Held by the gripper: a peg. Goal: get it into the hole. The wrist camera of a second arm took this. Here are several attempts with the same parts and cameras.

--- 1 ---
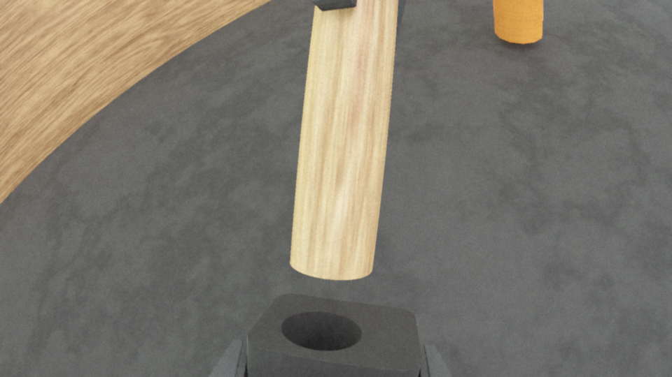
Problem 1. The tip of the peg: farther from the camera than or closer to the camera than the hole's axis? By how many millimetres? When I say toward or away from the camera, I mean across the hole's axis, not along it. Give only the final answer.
3.2 mm farther
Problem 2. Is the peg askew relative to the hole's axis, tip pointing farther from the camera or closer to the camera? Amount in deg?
0.0°
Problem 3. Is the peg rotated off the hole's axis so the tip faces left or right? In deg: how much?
0.0°
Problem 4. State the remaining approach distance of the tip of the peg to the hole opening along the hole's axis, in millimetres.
20.5 mm

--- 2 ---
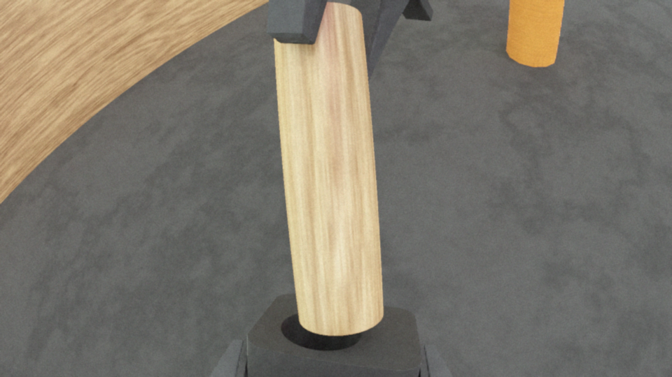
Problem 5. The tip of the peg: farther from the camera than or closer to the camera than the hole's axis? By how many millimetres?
3.5 mm closer
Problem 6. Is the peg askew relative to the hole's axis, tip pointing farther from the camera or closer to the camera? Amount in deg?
0.1° closer
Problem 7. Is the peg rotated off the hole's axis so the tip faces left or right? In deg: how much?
10.1° right
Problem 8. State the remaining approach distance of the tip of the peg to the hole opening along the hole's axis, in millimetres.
7.4 mm

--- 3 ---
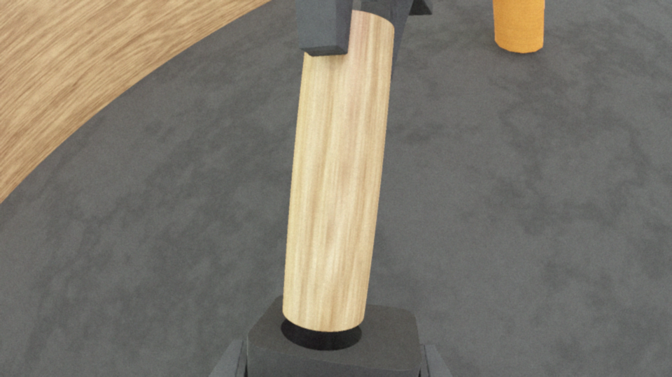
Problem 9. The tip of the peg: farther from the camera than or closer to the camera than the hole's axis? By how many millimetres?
0.0 mm
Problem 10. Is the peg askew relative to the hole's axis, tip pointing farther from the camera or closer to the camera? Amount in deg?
0.0°
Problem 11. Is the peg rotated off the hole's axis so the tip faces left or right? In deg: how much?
0.0°
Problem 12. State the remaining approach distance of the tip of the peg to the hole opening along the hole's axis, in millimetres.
6.3 mm

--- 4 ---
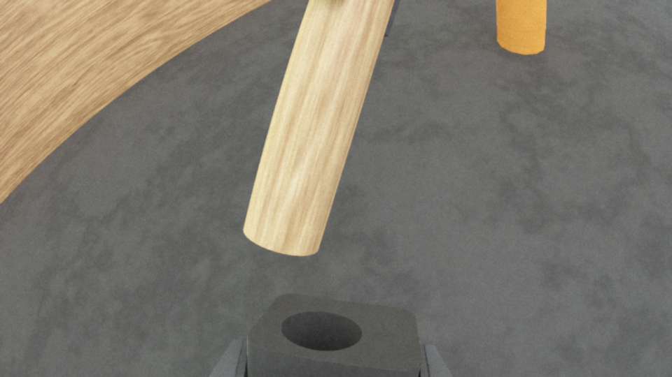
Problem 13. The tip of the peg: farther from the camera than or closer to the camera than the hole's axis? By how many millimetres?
10.7 mm farther
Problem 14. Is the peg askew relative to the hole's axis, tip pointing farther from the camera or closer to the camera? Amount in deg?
4.9° farther
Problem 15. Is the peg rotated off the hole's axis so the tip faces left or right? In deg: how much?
10.8° left
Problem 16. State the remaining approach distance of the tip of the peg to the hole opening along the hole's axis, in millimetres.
25.6 mm

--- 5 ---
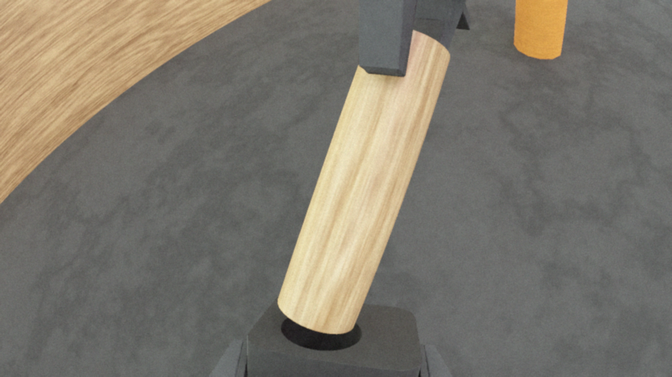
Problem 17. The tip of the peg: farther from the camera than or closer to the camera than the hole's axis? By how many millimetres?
1.1 mm farther
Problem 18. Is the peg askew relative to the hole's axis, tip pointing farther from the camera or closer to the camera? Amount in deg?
0.7° closer
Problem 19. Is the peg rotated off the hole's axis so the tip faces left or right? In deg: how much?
13.6° left
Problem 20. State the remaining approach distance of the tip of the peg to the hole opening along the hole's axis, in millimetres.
5.5 mm

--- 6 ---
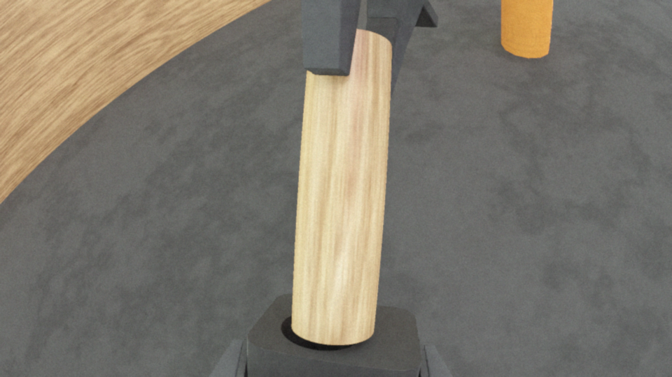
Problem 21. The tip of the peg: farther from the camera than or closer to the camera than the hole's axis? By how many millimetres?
2.5 mm closer
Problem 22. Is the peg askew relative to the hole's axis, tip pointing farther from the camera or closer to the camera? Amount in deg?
5.6° closer
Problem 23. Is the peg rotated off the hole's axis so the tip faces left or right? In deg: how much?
2.0° right
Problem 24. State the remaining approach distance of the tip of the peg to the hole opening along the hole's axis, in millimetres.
2.5 mm
